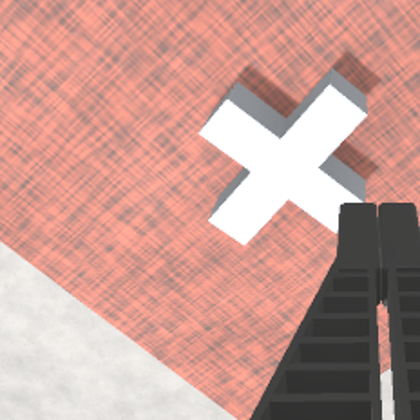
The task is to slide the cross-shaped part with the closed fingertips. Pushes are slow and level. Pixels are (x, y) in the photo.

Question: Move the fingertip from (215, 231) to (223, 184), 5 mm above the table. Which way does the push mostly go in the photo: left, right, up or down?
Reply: up

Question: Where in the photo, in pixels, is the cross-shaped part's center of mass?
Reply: (287, 158)

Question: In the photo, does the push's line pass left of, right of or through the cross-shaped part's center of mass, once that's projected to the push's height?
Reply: Left of it

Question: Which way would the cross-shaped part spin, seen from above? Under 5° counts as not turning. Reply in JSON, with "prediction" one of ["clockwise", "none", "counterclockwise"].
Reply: {"prediction": "clockwise"}
